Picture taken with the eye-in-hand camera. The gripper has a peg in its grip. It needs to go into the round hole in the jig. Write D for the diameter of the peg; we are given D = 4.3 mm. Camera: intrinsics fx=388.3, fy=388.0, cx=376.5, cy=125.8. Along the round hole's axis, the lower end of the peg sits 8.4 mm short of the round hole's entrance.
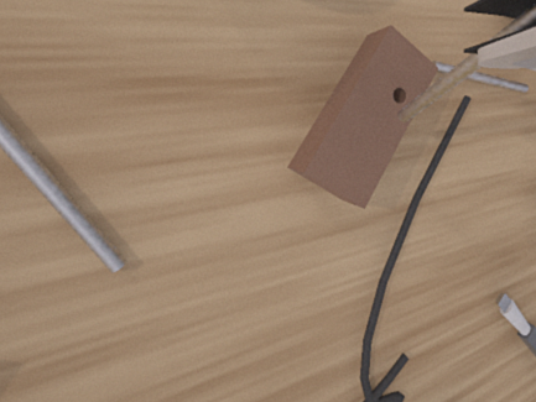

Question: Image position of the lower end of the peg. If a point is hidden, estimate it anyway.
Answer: [403, 116]
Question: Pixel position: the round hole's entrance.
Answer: [400, 95]
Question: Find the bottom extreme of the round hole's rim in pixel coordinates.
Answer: [401, 103]
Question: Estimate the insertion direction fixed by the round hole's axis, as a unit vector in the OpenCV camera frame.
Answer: [-0.50, 0.00, 0.86]
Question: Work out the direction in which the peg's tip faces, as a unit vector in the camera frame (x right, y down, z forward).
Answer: [-0.49, 0.39, 0.78]
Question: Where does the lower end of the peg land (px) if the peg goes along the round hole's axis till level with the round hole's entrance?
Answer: [389, 116]
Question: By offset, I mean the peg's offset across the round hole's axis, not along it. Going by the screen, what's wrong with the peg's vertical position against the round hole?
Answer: It's low
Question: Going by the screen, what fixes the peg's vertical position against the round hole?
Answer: Bring it higher
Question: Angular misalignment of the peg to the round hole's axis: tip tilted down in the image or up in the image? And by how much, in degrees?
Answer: 23 deg down
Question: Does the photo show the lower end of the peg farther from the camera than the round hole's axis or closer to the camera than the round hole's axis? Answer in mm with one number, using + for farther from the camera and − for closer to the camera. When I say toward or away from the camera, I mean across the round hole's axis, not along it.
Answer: -5
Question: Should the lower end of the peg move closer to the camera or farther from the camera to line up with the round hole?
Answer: farther
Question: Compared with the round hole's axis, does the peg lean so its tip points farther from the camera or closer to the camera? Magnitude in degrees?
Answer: 4 deg closer
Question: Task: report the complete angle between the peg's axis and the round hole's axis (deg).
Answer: 23
